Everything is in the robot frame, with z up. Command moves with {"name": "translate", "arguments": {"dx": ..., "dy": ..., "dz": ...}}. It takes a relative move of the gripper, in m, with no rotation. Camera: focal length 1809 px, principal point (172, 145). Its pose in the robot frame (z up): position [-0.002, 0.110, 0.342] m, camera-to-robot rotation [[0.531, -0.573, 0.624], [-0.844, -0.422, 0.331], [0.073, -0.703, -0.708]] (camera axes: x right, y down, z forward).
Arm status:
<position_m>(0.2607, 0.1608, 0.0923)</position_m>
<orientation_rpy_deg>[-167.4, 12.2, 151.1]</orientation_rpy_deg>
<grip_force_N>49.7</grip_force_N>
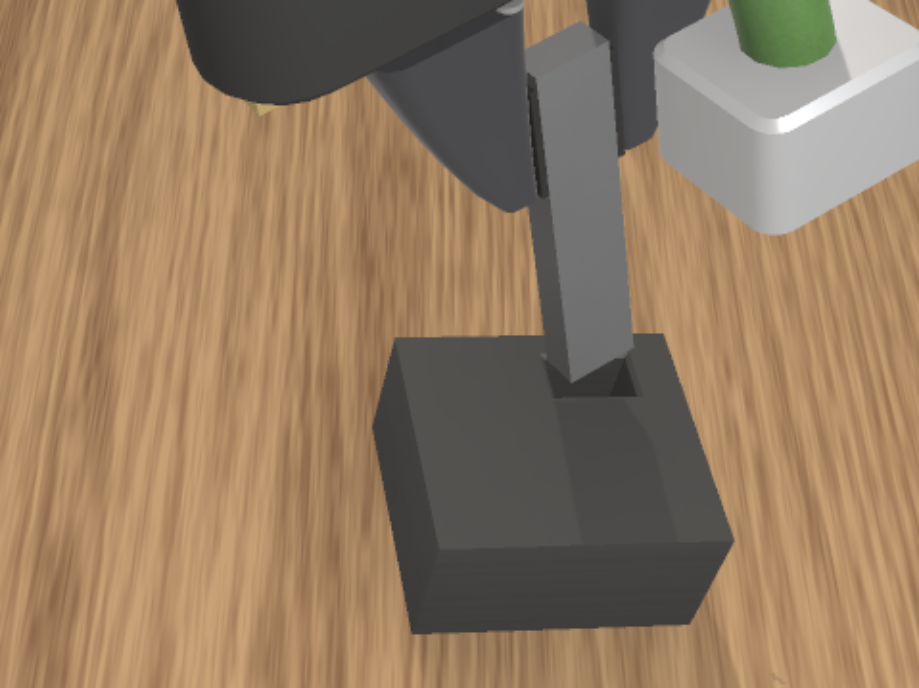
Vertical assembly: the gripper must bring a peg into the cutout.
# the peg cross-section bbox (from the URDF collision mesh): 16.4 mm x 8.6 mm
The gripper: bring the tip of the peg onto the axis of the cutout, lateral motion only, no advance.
{"name": "translate", "arguments": {"dx": 0.0006, "dy": -0.0017, "dz": 0.0000}}
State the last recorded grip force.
49.7 N
